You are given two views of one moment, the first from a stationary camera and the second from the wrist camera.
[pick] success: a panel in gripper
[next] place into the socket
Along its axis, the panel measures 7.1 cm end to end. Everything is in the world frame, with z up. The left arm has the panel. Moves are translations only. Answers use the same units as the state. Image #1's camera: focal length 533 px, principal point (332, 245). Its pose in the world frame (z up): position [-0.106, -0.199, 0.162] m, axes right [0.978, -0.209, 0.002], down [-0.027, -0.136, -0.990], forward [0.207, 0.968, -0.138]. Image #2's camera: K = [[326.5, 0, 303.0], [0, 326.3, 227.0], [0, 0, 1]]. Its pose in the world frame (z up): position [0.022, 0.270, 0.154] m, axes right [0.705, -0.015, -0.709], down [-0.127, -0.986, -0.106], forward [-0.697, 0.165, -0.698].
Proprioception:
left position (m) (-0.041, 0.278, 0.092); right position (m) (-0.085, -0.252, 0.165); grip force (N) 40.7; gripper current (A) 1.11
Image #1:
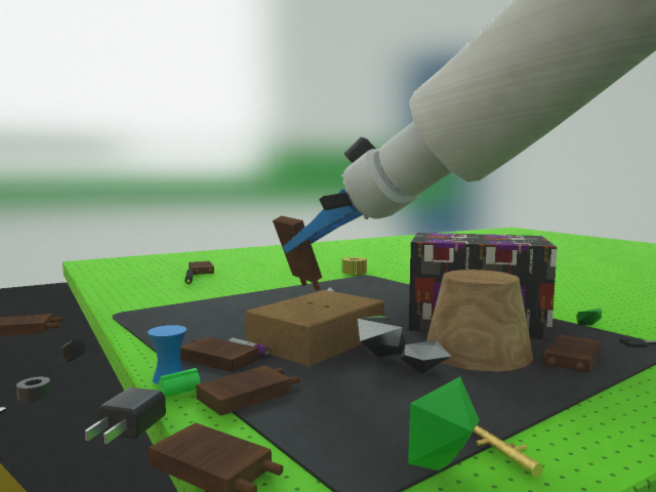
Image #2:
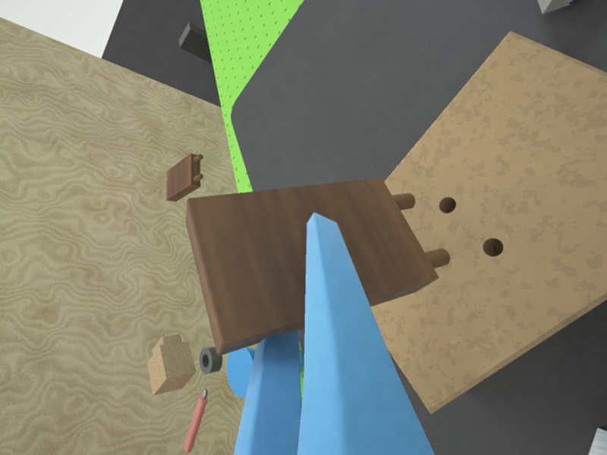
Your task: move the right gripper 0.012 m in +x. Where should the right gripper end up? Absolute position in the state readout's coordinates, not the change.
(-0.073, -0.252, 0.165)

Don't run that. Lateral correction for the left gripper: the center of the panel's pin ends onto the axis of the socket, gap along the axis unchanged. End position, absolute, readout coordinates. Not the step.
(-0.034, 0.280, 0.092)
